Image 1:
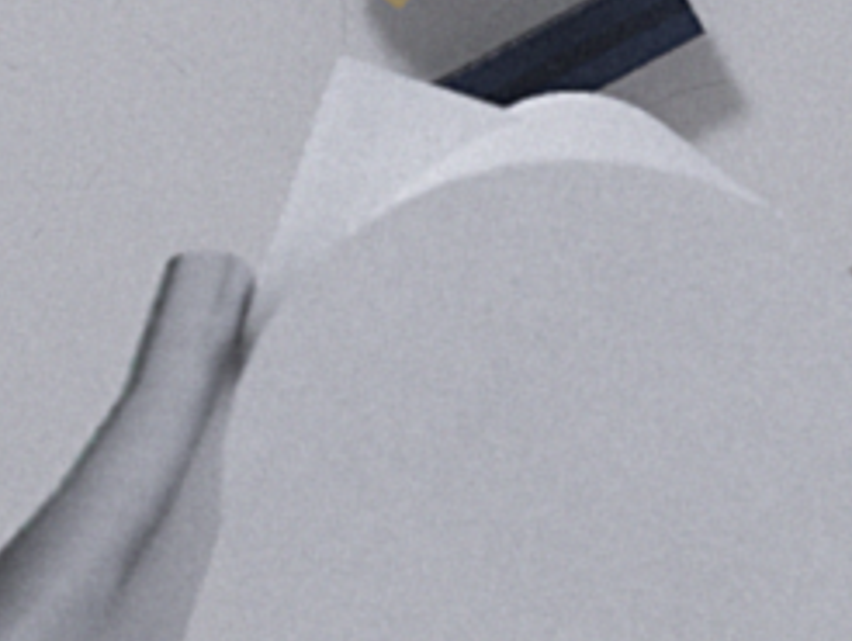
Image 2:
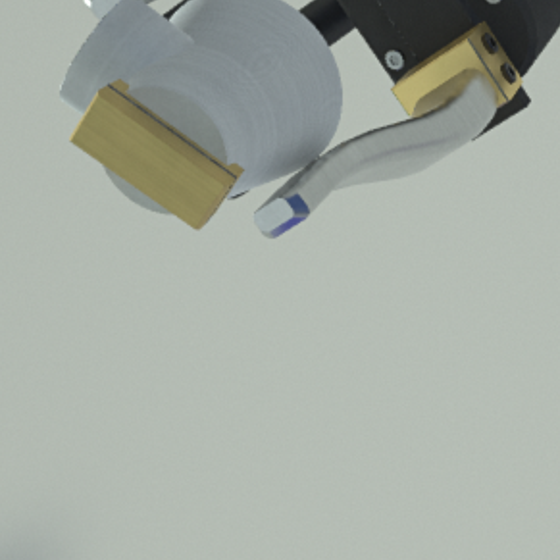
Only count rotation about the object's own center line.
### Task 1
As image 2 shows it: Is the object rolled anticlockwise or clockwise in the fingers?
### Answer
Anticlockwise

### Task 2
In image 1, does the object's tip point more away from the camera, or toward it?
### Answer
Away

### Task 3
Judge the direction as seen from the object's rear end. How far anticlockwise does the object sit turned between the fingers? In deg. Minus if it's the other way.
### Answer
-19
